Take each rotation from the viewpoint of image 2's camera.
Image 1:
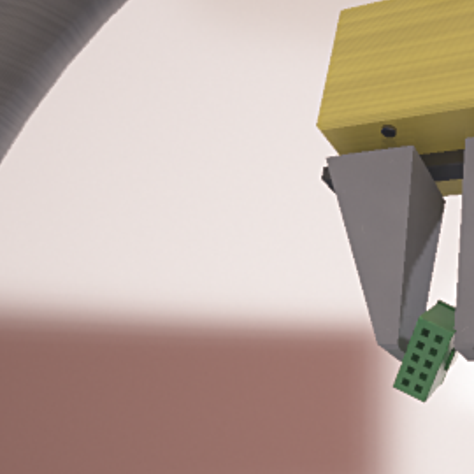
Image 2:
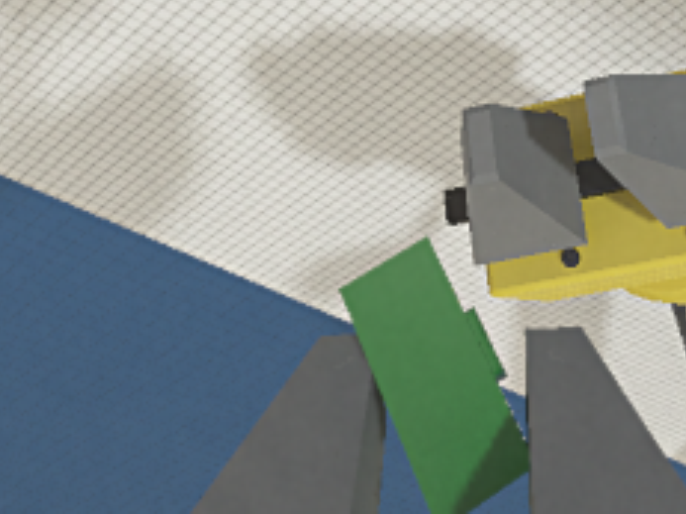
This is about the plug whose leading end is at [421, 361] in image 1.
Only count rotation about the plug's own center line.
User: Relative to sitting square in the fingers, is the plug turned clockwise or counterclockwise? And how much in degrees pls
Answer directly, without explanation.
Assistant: Counterclockwise, 27.7°
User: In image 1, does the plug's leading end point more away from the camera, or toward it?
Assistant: Toward
